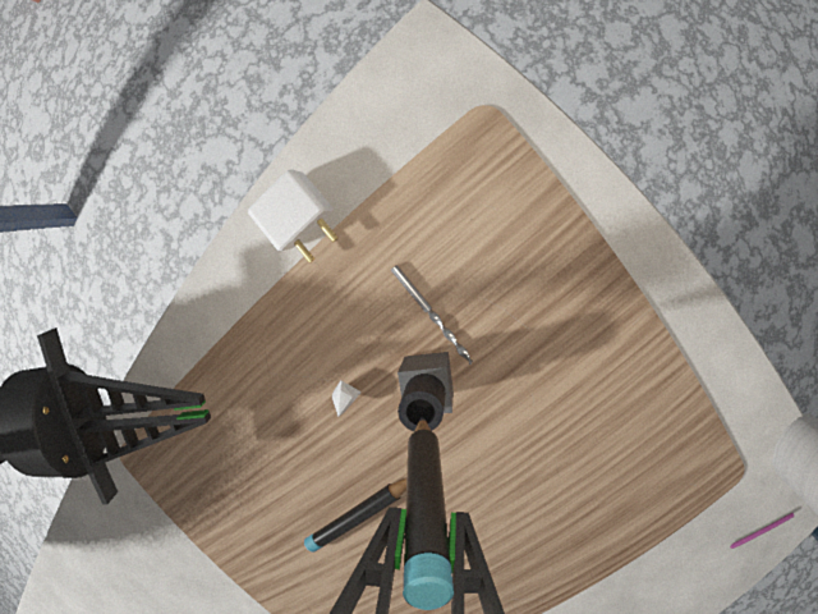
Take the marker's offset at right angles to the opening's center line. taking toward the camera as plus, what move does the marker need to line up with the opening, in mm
-3.6 mm

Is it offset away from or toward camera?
Toward

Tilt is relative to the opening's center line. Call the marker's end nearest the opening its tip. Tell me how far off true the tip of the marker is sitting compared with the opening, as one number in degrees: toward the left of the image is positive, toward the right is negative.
5.8°

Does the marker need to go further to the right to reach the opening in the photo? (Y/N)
N
